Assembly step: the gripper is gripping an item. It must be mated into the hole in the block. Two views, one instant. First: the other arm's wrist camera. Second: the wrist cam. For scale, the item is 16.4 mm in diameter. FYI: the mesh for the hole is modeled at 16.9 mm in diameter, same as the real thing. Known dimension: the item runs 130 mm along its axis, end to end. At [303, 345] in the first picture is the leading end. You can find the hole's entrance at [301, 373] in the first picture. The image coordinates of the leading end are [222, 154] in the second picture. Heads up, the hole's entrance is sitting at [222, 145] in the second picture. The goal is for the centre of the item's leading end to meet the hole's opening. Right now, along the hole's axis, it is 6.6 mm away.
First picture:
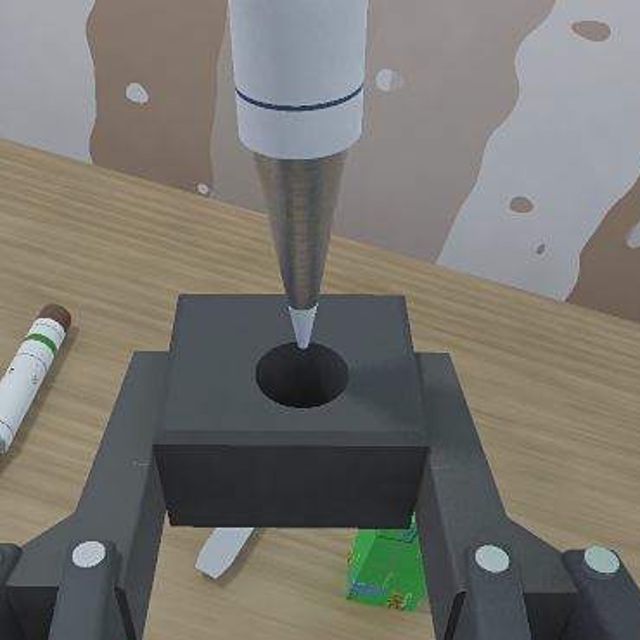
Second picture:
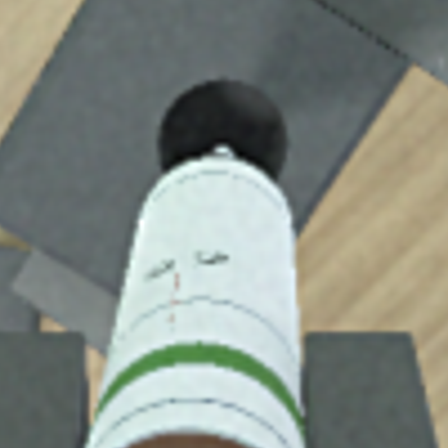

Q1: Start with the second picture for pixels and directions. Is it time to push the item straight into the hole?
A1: Yes. It's lined up and straight, so push it straight in.
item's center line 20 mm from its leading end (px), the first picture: [301, 246]
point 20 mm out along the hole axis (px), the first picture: [304, 283]
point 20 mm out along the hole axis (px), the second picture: [224, 179]
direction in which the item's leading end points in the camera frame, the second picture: [0.06, -0.39, 0.92]
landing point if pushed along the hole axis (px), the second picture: [221, 143]
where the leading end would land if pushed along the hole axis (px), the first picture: [302, 372]
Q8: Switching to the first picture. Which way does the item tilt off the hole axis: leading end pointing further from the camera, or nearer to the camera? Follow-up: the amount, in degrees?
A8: nearer, 1°
